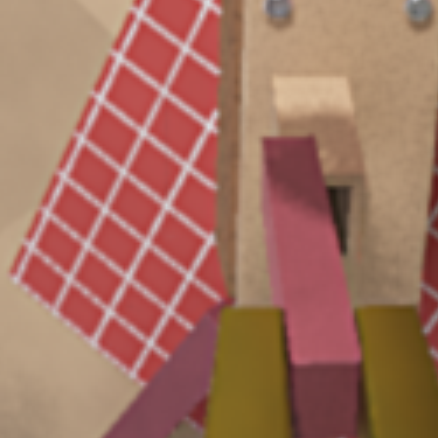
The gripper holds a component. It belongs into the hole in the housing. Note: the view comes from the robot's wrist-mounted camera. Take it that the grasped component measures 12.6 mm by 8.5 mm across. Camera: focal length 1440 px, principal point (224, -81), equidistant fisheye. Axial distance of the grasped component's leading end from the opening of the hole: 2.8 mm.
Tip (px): (287, 170)
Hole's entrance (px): (322, 221)
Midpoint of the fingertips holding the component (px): (317, 343)
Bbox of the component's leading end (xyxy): [260, 134, 314, 205]
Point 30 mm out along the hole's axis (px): (336, 321)
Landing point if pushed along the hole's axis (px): (286, 162)
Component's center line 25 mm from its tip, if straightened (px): (296, 250)
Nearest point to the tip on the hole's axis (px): (323, 229)
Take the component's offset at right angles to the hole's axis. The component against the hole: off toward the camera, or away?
toward the camera
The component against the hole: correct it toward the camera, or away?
away
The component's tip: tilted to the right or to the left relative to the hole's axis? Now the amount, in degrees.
1 deg left
